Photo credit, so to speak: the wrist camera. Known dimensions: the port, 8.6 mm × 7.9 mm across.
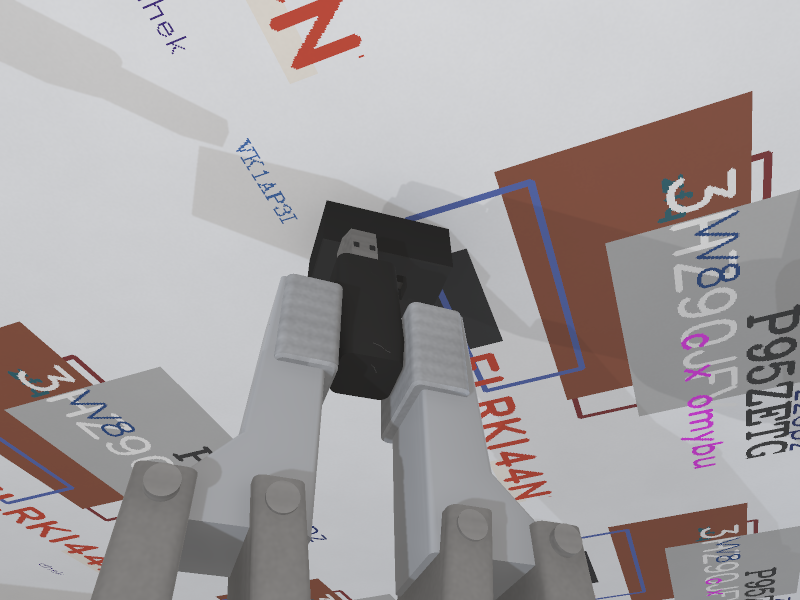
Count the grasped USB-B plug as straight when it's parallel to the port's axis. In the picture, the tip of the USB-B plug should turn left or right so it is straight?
right
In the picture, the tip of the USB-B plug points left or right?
left
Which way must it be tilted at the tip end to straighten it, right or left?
right
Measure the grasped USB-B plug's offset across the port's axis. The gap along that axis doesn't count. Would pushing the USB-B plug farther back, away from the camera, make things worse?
No
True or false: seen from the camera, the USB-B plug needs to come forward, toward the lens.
False
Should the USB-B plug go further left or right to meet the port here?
right
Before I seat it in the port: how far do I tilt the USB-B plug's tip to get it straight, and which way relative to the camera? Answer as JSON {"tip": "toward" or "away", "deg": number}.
{"tip": "toward", "deg": 4}
